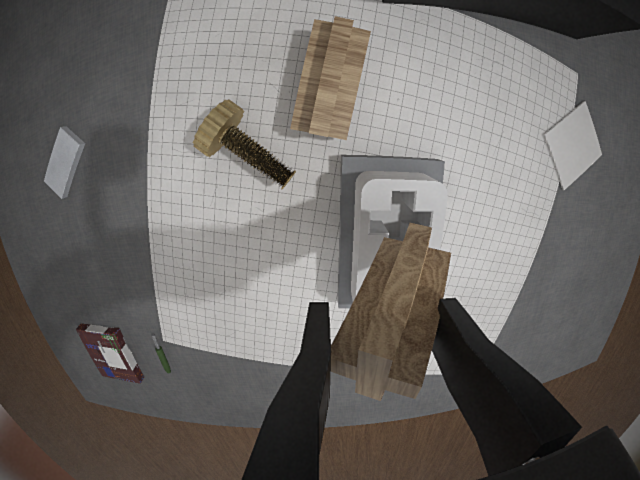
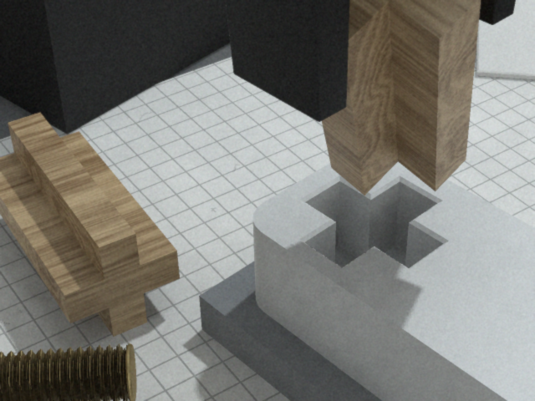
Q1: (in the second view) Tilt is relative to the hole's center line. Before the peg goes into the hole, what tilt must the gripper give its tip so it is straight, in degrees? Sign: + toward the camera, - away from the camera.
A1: +30°
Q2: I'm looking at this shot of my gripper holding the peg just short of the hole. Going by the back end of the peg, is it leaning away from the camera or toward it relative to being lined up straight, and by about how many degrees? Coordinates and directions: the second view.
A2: Toward the camera, 30°
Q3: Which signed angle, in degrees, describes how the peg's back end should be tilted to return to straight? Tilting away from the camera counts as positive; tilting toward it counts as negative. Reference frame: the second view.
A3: +30°
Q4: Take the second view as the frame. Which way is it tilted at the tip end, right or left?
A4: right
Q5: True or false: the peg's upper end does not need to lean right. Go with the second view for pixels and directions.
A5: false
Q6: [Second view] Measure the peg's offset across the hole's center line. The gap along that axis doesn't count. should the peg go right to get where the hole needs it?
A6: no
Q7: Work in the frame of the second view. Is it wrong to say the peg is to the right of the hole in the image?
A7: No
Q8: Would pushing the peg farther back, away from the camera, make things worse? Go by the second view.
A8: No
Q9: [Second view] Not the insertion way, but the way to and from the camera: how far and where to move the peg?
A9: 3.4 mm farther from the camera
